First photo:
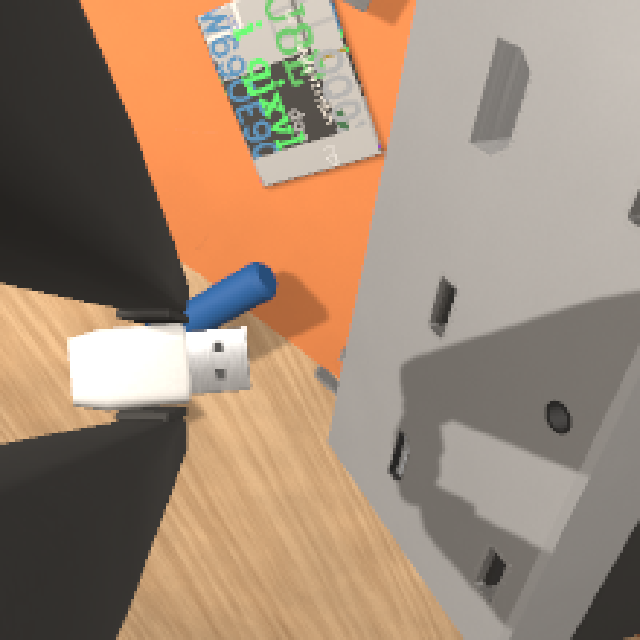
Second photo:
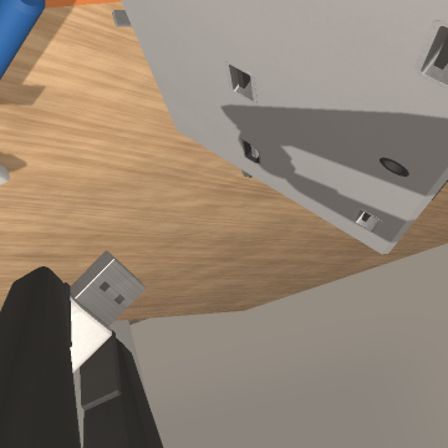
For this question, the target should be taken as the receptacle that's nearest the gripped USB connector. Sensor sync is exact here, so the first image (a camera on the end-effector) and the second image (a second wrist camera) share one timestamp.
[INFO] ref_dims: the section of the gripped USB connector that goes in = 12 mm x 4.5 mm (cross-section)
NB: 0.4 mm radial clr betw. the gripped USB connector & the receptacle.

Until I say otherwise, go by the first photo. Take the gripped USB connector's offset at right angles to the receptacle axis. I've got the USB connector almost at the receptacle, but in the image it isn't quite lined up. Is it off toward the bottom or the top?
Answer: bottom
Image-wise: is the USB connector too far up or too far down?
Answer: Too far down
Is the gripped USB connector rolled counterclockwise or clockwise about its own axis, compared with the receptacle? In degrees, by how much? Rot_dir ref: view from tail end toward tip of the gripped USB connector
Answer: 37 degrees counterclockwise
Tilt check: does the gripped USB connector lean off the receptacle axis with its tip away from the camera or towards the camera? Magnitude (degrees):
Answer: 7 degrees towards
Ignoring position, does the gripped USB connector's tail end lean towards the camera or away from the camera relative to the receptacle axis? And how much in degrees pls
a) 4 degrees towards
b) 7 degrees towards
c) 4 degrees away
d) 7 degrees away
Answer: d
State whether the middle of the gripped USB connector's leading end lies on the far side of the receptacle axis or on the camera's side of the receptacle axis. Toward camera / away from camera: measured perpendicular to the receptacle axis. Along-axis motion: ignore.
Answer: Camera's side
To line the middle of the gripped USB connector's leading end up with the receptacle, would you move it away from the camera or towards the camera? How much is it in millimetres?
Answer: 2.8 mm away
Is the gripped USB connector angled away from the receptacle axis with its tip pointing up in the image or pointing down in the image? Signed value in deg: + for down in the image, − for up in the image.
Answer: +6
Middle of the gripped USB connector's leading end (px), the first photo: [246, 357]
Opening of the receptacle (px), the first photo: [442, 307]
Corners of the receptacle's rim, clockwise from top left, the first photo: [441, 275], [457, 289], [442, 339], [428, 325]
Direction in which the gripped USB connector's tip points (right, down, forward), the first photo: [0.99, -0.08, 0.08]
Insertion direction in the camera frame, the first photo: [0.96, -0.17, 0.21]
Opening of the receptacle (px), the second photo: [241, 83]
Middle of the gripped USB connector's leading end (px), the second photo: [126, 269]
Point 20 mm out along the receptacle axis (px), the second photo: [184, 162]
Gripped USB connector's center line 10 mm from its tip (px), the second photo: [94, 302]
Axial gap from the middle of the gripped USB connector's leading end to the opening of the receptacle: 45.4 mm
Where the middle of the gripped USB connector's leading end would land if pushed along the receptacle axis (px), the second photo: [256, 91]
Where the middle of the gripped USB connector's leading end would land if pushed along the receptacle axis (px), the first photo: [452, 318]
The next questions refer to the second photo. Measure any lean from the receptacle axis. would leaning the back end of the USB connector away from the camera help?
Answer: no
